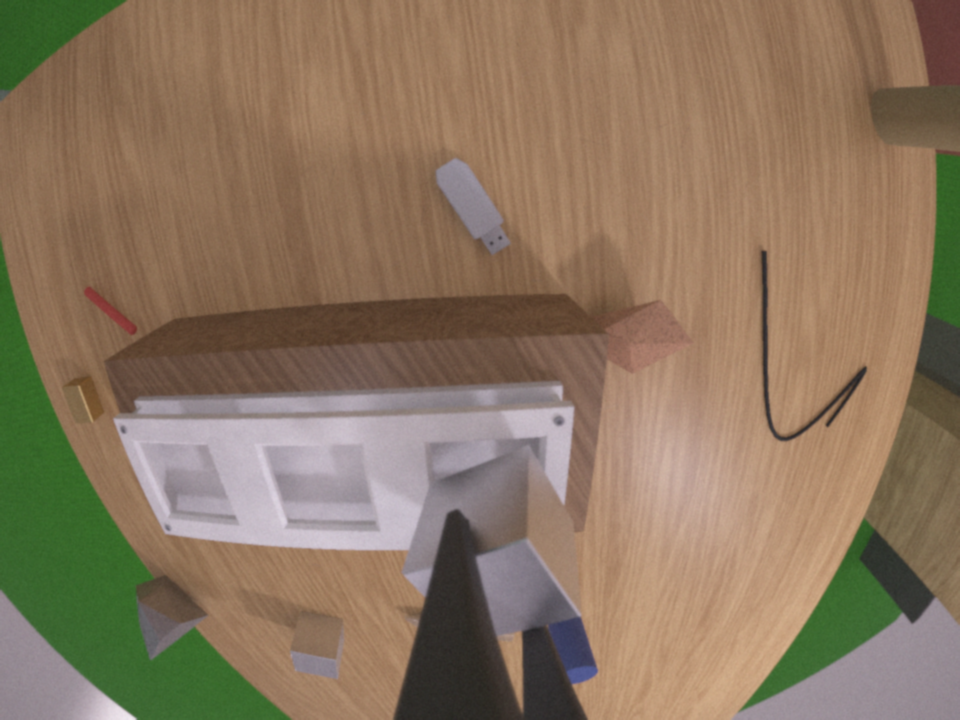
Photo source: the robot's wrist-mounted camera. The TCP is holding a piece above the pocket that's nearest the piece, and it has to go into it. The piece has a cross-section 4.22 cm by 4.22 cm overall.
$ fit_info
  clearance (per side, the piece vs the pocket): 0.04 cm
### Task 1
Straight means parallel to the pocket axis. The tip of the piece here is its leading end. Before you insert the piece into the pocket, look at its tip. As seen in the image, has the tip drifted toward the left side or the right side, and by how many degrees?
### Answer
The right side, 10 degrees

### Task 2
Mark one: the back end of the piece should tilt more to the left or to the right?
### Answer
right

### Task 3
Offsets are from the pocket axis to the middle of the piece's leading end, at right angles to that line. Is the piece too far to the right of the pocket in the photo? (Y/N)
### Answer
Y

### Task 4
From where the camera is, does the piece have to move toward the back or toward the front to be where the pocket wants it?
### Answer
front

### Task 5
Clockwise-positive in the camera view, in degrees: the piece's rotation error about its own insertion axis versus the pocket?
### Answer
-28°
